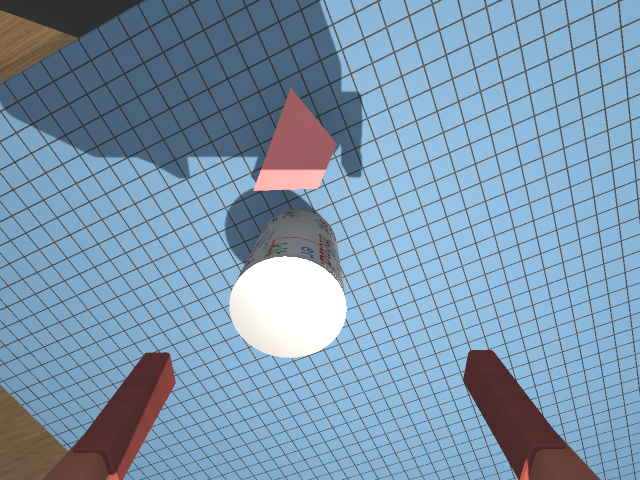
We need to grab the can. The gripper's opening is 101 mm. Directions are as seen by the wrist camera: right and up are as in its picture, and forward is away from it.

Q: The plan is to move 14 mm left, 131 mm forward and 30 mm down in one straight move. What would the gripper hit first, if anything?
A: Nothing

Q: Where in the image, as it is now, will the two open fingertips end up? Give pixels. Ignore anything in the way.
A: (235, 338) and (368, 337)

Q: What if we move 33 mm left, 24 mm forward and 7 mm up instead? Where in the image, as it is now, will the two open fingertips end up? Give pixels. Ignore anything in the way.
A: (120, 328) and (360, 327)

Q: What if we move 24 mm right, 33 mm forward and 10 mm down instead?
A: (261, 359) and (486, 358)
